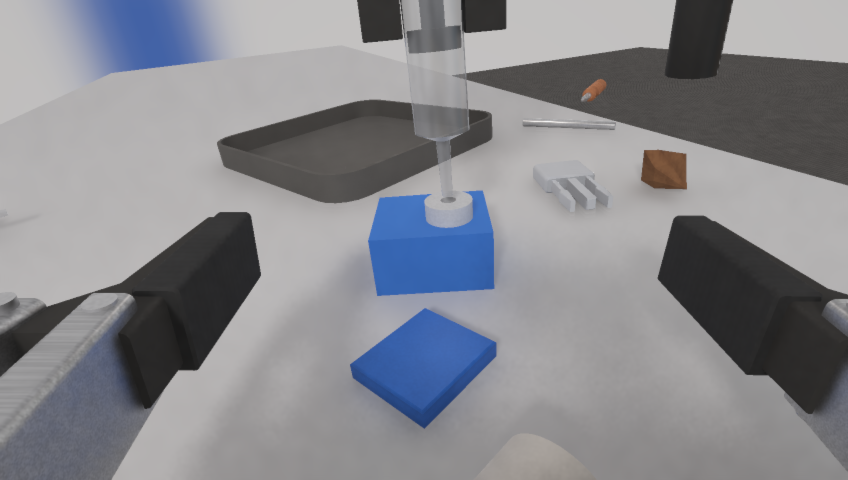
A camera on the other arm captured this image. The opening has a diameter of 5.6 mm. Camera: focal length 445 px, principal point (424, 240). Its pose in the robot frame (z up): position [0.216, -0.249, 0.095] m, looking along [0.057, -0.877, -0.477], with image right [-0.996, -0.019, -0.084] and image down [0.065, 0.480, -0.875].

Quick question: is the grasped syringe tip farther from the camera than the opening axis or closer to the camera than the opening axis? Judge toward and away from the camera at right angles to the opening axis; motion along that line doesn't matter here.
closer
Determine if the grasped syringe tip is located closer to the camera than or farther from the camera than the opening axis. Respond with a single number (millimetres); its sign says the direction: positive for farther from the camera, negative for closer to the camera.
-4.1
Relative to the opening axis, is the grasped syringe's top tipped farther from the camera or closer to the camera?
farther
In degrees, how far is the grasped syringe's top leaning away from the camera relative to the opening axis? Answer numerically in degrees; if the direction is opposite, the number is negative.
2
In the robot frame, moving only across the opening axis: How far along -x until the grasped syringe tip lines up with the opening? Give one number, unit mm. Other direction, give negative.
0.2
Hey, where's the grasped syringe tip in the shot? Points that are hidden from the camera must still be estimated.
(447, 195)
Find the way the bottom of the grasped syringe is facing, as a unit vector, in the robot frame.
[-0.02, 0.04, -1.00]
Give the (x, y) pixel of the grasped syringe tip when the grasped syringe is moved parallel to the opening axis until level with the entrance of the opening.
(448, 204)
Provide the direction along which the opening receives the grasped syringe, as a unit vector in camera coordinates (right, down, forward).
[0.08, 0.87, 0.48]
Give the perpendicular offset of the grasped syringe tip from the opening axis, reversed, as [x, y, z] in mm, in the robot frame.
[-0.2, -4.1, 0.0]
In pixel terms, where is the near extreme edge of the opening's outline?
(448, 203)
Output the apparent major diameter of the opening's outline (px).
15
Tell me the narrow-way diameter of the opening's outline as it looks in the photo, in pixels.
6
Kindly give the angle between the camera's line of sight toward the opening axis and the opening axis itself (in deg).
66
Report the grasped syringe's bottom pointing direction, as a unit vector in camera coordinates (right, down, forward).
[0.10, 0.89, 0.44]
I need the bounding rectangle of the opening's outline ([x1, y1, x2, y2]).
[440, 196, 455, 203]
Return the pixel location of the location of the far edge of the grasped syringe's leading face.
(447, 193)
